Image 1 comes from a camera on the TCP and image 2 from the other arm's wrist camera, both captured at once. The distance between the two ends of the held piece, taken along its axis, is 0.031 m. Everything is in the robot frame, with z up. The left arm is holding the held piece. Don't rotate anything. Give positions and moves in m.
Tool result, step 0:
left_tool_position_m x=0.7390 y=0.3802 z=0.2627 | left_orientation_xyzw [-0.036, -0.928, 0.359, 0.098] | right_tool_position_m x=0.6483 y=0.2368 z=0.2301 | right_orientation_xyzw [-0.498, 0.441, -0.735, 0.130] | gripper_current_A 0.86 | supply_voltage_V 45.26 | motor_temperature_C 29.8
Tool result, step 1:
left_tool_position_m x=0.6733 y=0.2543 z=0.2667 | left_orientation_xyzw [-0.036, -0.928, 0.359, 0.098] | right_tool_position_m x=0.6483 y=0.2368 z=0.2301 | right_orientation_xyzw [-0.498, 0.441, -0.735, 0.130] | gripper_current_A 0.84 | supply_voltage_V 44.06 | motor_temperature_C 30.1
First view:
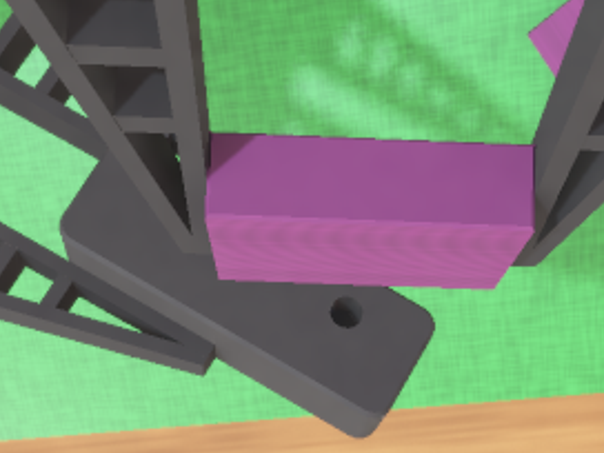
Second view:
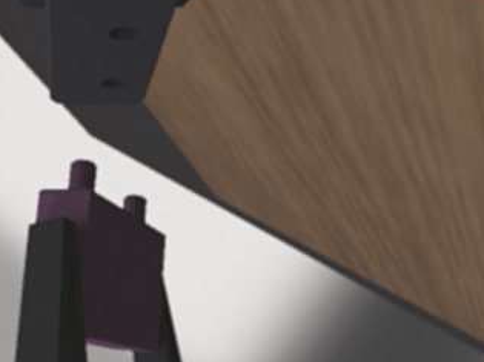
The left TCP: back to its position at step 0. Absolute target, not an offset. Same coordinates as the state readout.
x=0.7390 y=0.3802 z=0.2627
